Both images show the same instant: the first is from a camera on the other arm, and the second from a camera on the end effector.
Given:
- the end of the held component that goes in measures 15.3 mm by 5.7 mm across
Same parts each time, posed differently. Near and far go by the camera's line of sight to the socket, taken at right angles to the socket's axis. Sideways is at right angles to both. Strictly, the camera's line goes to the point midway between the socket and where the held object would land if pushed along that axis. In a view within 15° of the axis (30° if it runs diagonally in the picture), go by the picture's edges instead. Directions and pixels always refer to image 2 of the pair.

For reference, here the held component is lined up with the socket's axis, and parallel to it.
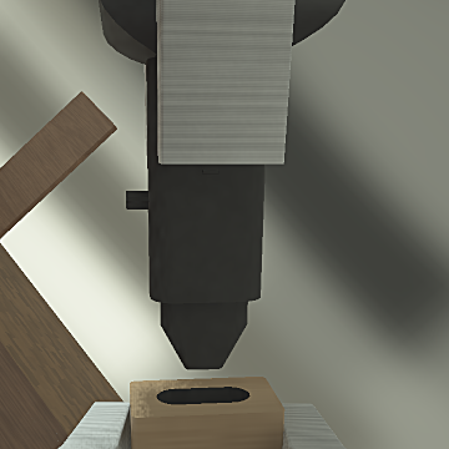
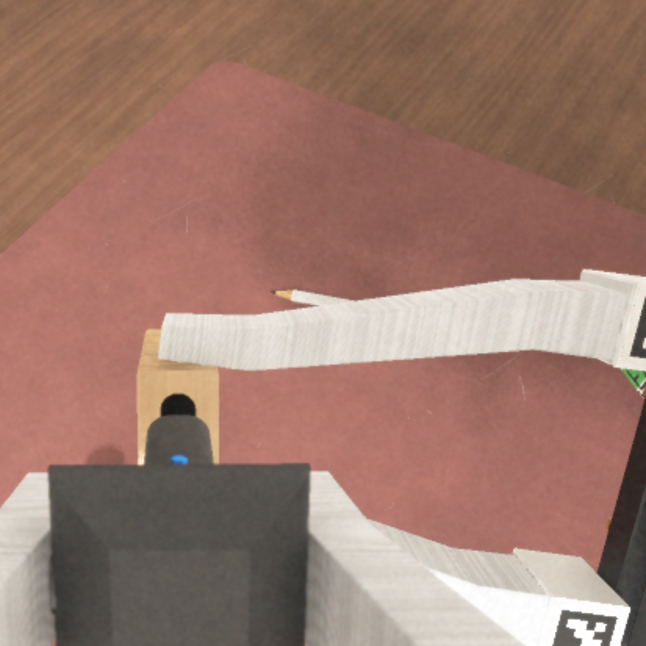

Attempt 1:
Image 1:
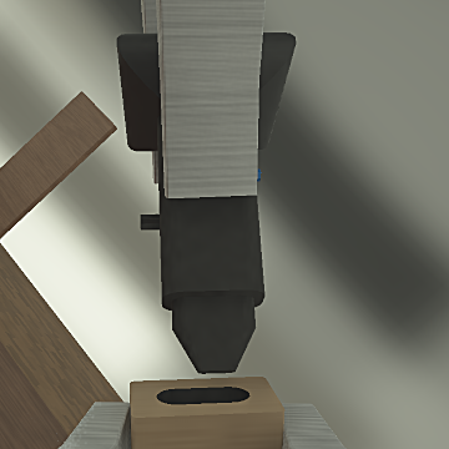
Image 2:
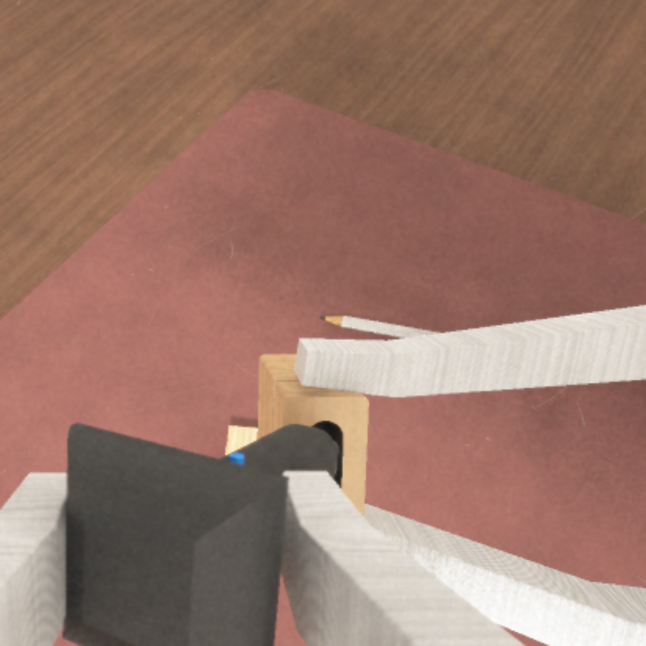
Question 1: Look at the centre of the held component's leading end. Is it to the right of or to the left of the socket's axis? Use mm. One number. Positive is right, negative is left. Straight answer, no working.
1.6
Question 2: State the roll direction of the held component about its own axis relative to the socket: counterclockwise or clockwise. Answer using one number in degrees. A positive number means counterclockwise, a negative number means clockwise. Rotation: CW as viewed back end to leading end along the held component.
-4
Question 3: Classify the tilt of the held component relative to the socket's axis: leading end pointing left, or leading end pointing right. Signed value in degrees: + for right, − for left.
27
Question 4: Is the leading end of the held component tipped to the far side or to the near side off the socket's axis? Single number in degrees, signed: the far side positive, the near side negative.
19
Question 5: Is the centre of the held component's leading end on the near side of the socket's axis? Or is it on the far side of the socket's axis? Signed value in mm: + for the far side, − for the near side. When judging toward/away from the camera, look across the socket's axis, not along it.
-1.7
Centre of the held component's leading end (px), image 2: (331, 458)
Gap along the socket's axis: 4.6 mm

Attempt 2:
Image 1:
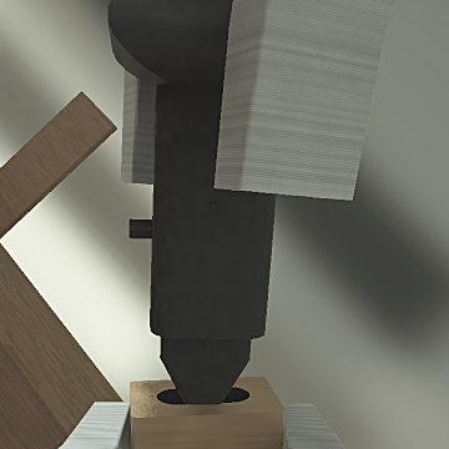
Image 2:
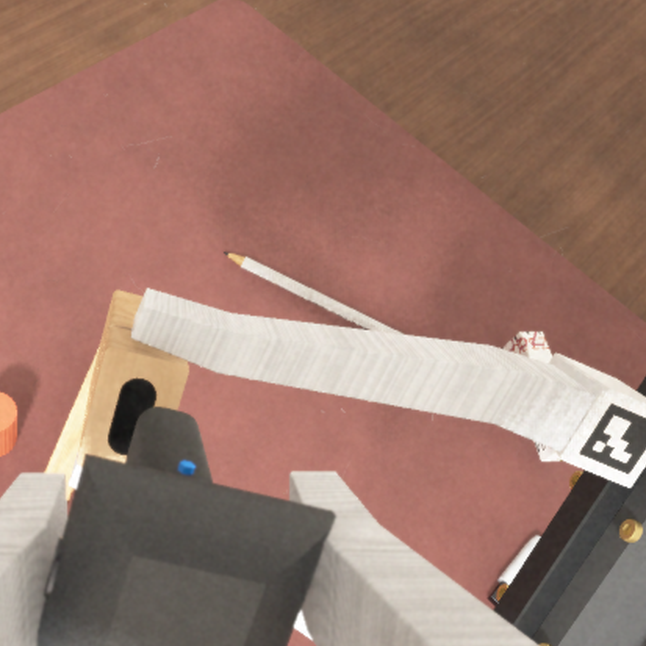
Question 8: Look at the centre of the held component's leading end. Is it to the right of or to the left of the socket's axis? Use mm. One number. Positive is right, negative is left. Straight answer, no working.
4.8
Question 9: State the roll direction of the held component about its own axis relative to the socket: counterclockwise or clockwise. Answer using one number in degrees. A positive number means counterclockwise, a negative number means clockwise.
-1
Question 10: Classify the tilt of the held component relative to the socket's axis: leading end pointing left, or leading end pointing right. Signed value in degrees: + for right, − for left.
-2
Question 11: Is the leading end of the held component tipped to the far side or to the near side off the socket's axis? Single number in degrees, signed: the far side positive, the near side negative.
2
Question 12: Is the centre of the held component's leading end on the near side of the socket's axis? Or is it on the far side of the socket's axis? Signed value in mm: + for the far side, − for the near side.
2.1
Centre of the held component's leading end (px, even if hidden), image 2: (156, 429)
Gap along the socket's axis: 1.1 mm
